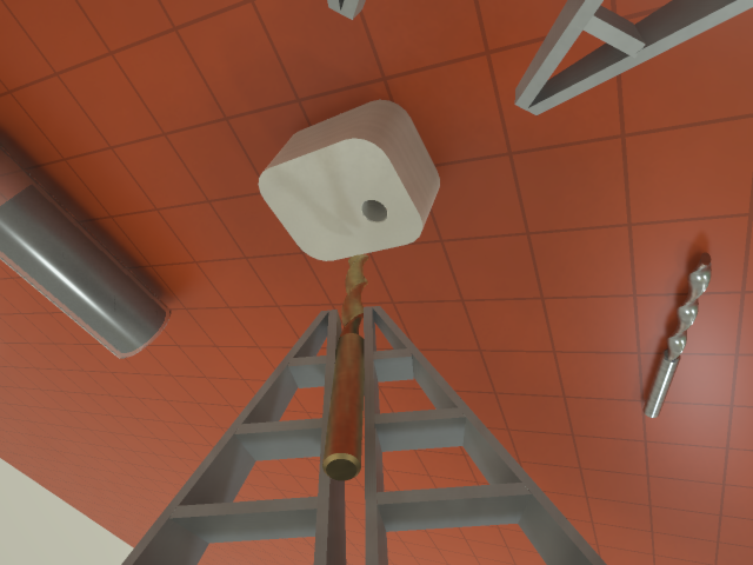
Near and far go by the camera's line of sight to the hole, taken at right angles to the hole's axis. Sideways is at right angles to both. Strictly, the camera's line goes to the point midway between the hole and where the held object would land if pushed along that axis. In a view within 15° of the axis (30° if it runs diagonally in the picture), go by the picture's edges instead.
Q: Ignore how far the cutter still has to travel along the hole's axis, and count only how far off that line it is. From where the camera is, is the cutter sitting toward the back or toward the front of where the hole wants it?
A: back

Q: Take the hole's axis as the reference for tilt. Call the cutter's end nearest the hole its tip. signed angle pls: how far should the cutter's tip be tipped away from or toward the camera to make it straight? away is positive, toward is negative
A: -24°

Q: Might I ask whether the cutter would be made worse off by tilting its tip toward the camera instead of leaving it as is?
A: No

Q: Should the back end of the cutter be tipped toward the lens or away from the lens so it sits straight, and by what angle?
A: Away from the lens, 24°

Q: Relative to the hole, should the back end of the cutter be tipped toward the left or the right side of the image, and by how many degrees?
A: Toward the left side, 9 degrees
